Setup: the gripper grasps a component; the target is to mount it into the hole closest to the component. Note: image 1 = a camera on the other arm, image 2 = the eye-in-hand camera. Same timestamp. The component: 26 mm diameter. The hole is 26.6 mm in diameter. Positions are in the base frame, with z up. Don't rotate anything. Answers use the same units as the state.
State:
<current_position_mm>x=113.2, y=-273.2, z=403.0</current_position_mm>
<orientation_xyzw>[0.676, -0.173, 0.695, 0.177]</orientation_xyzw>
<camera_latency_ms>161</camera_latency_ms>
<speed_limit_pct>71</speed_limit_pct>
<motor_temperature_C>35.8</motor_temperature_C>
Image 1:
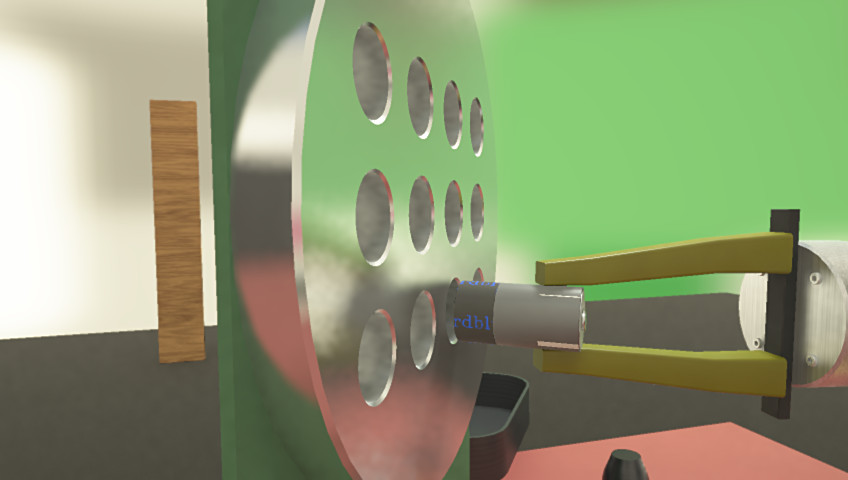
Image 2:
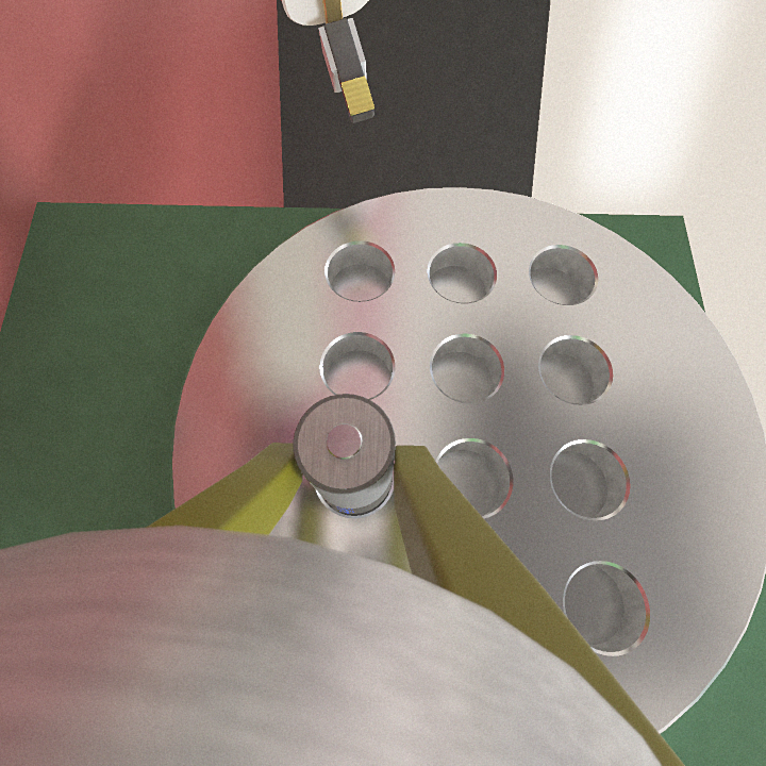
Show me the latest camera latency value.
161 ms
